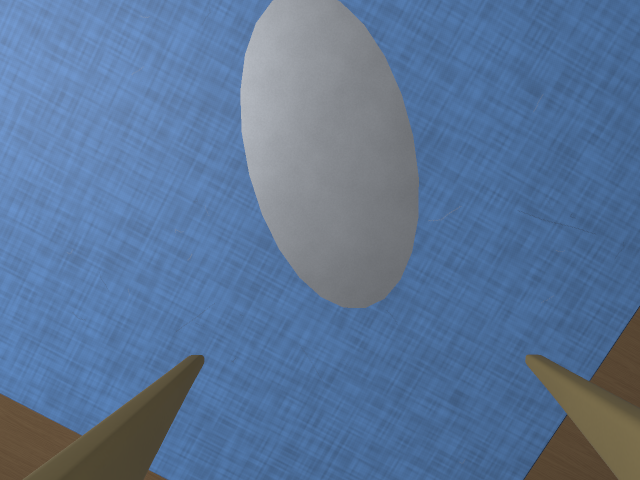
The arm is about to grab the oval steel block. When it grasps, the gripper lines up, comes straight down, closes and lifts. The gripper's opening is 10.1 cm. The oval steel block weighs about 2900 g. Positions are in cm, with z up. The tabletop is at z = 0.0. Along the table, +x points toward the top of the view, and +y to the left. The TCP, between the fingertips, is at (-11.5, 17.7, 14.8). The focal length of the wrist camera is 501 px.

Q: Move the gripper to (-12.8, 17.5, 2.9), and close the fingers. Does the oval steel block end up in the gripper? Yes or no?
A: No

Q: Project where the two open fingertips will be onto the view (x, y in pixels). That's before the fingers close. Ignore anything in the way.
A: (262, 302) and (445, 302)
